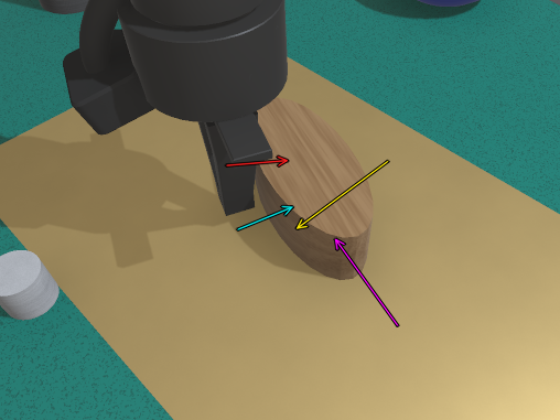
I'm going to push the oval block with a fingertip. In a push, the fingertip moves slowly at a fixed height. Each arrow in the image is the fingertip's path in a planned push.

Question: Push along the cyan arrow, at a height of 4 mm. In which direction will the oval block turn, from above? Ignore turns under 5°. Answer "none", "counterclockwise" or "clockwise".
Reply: none
